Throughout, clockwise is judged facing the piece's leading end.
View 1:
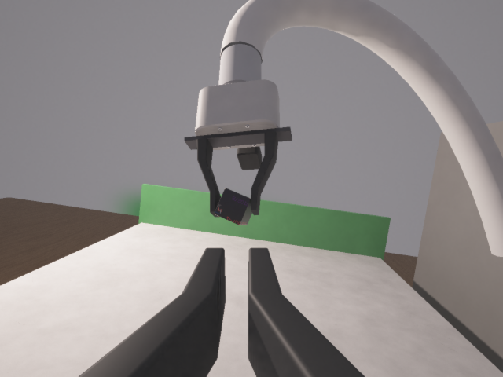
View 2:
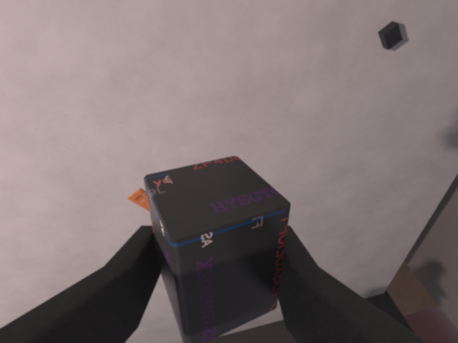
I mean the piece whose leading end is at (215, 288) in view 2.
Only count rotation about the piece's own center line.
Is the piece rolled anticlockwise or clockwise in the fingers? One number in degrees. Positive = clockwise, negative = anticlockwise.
26
